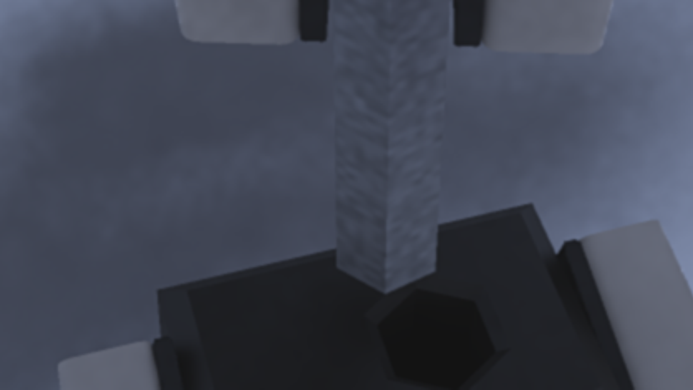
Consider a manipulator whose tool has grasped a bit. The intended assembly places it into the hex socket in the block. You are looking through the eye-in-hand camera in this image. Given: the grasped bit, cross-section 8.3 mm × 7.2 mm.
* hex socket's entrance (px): (436, 331)
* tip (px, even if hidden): (386, 249)
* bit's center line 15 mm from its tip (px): (389, 122)
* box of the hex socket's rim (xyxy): [379, 283, 494, 382]
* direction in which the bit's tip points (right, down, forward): [0.03, 0.71, 0.70]
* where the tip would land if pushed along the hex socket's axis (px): (383, 284)
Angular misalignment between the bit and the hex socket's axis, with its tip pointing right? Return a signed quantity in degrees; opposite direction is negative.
1.8
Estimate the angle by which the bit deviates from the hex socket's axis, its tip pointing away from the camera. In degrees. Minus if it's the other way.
1.0
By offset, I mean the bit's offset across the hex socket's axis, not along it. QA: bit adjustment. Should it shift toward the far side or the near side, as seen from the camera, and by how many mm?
Near side, 3.5 mm
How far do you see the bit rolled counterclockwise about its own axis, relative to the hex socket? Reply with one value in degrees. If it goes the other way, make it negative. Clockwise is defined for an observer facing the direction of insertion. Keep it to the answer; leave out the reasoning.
-19.3
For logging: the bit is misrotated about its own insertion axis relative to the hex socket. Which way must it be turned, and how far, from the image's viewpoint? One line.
counterclockwise 19.3 degrees
